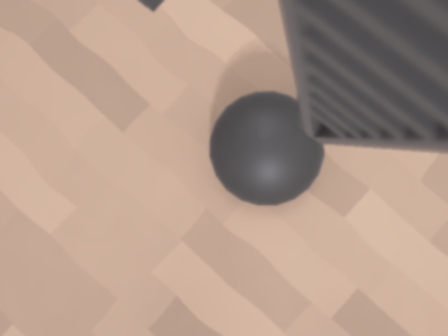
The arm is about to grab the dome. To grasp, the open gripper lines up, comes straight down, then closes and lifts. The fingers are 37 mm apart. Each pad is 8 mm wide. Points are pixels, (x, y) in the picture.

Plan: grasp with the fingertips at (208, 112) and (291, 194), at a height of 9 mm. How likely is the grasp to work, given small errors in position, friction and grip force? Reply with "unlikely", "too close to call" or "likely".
too close to call
